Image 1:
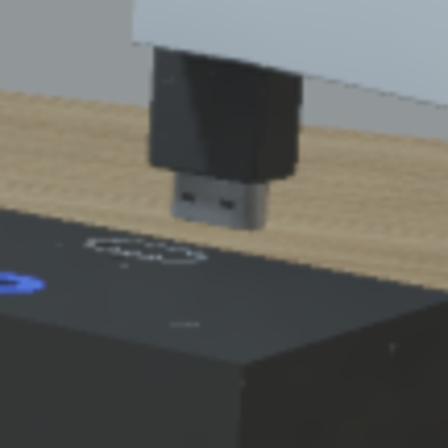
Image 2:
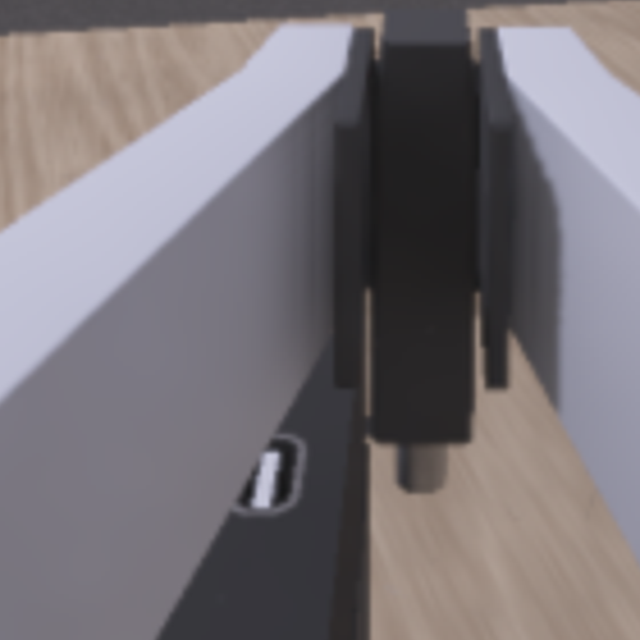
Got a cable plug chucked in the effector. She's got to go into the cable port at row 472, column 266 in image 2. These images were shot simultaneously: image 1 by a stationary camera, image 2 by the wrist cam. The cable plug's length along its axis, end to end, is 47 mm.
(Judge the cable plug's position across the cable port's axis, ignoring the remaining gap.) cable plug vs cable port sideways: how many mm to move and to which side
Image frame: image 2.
16.2 mm, left
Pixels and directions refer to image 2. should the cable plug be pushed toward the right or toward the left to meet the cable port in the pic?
toward the left
